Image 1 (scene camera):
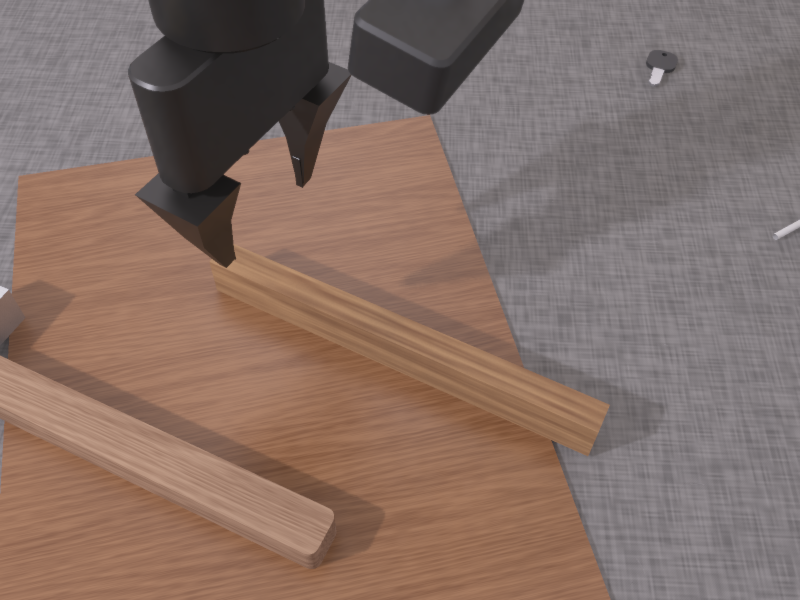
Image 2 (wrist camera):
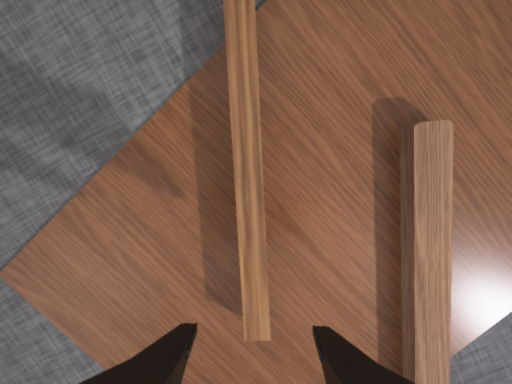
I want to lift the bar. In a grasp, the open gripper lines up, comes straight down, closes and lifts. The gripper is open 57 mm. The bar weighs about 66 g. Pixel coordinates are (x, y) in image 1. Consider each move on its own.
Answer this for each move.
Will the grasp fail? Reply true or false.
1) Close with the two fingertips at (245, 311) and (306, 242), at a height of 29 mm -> true
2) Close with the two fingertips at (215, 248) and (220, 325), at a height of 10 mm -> true
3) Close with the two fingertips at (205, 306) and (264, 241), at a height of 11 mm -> false
